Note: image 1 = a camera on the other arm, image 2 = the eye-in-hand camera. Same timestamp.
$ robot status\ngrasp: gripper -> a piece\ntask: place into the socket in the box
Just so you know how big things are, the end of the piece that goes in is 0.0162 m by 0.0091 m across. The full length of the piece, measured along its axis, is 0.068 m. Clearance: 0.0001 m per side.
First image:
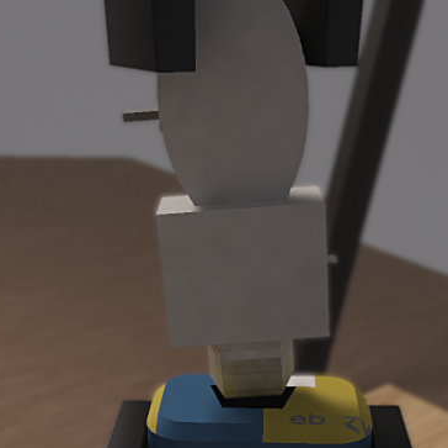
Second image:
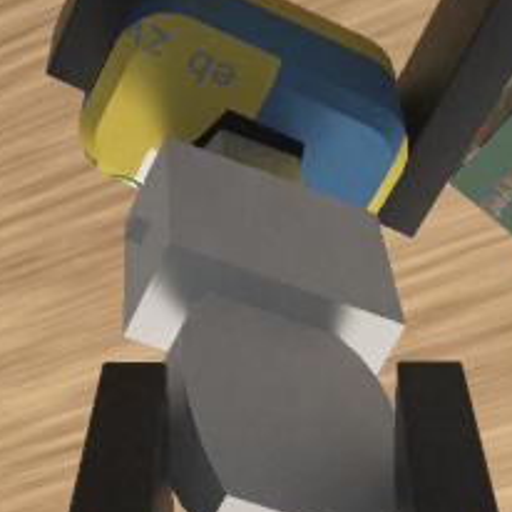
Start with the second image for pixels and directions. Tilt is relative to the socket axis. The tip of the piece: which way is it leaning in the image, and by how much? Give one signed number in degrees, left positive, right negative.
4°
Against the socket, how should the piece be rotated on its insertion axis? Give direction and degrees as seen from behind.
Clockwise 2°
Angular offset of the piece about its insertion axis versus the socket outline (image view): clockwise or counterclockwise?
counterclockwise
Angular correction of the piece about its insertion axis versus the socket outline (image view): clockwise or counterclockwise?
clockwise
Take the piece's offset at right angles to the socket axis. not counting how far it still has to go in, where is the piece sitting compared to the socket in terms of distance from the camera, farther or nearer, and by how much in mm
farther, 1.4 mm
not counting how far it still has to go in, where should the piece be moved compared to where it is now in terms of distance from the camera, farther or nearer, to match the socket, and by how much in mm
nearer, 1.4 mm
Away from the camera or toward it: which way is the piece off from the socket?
away
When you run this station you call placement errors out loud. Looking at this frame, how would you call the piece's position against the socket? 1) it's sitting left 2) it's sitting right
1
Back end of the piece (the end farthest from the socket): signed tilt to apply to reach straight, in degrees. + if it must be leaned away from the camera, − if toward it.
-2°
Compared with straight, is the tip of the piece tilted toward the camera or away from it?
The tip is tilted 2° toward the camera.
